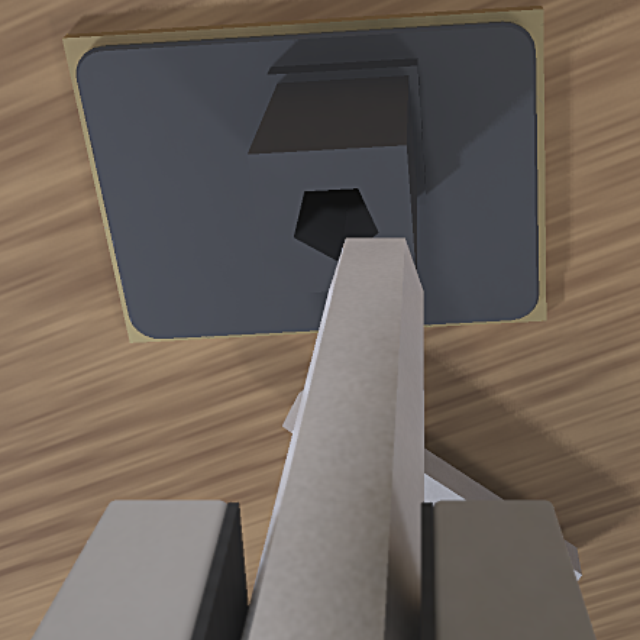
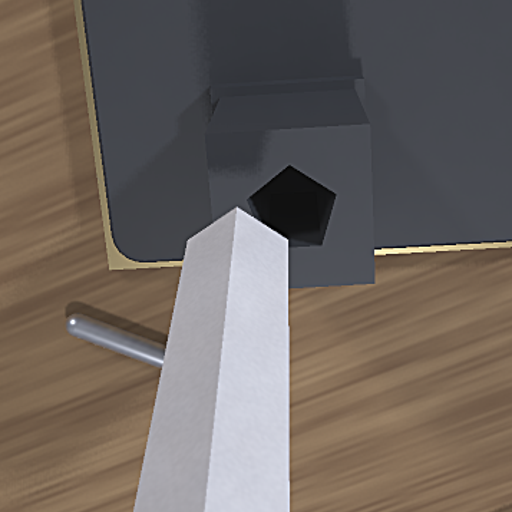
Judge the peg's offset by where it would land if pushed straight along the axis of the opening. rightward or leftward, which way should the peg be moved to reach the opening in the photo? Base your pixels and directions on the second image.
rightward
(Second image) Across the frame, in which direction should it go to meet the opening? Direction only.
right
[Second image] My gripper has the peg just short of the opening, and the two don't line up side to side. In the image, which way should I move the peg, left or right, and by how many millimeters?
Right, 8.3 mm
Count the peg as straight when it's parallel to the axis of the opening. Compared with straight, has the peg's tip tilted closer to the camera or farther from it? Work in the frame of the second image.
Closer to the camera.
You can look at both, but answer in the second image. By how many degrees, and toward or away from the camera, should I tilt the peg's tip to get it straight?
10 degrees, away from the camera.
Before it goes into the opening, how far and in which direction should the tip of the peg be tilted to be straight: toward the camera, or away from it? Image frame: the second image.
10° away from the camera
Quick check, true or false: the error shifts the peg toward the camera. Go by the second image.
False
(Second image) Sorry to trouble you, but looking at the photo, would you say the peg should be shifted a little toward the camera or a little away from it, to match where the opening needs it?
toward
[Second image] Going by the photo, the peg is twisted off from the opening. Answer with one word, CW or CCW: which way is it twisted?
CW
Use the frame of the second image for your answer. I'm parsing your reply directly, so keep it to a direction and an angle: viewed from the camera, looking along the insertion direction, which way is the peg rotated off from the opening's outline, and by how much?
clockwise 4°
